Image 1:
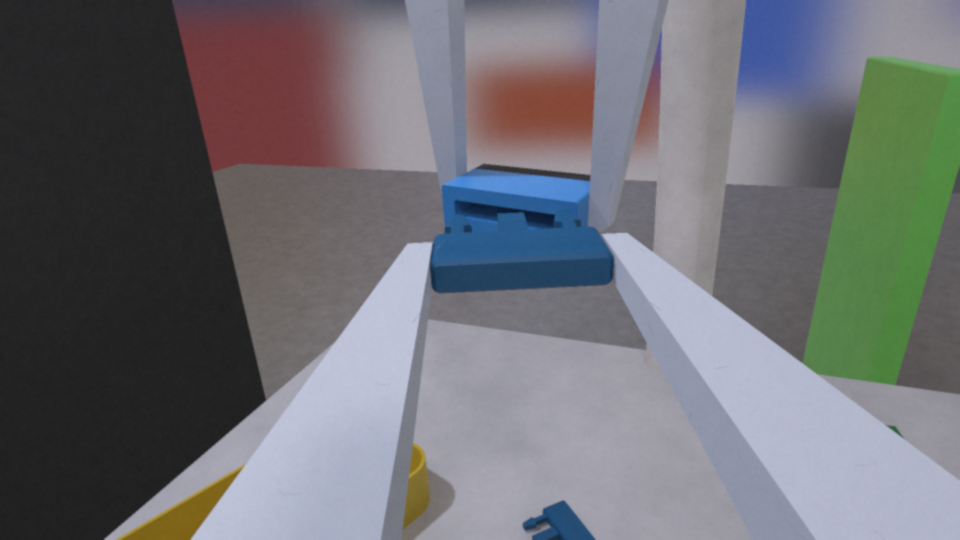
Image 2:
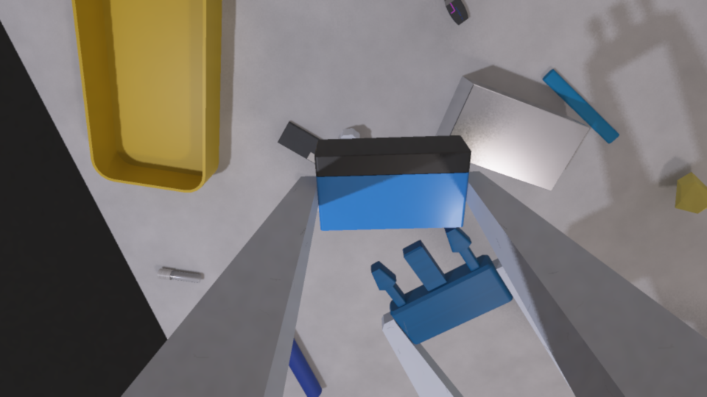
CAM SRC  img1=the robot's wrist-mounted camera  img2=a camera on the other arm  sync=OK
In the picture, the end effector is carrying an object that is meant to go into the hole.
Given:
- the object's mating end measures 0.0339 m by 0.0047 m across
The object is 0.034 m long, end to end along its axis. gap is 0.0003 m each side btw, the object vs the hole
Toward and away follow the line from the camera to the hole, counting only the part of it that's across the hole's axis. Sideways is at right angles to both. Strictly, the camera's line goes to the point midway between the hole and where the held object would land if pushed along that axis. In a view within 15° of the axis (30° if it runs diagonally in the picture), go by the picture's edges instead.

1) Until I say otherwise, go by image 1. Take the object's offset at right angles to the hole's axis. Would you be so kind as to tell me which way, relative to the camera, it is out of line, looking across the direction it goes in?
Toward the camera

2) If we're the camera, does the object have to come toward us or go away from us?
away from us

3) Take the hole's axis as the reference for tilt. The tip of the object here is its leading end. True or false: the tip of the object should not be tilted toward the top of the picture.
True

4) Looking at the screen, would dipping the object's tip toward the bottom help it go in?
Yes

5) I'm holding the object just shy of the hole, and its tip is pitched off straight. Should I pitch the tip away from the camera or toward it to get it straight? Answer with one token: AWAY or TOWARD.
TOWARD

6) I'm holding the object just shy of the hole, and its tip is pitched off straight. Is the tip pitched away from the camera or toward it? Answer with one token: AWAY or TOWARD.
AWAY
